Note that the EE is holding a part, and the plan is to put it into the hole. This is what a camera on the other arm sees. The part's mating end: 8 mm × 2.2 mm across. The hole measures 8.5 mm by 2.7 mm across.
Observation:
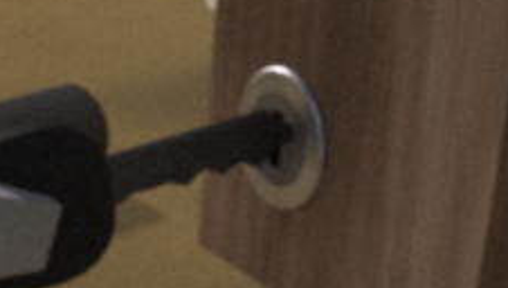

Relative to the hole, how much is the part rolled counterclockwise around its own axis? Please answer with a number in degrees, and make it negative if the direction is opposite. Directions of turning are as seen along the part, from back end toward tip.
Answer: 0

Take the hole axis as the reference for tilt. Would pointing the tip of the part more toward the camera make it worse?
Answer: Yes

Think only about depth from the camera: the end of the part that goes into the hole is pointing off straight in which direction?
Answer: Toward the camera

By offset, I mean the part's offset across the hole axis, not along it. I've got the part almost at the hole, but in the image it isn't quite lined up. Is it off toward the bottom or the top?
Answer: top

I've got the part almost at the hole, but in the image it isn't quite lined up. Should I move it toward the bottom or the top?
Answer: bottom

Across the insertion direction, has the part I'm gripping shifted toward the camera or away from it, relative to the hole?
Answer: It has shifted toward the camera.

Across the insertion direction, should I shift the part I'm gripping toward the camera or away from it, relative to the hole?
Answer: I should shift it away from the camera.

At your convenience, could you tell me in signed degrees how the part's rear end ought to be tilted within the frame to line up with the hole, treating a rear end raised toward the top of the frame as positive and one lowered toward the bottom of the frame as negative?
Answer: +8°

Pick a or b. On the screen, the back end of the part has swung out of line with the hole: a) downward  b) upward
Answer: a
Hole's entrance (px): (276,139)
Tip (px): (289,131)
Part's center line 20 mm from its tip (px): (161,169)
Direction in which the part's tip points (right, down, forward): [0.93, -0.29, 0.24]

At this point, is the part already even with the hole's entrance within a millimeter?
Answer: Yes
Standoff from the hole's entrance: 0.6 mm
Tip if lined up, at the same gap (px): (273,139)
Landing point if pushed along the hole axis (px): (292,130)
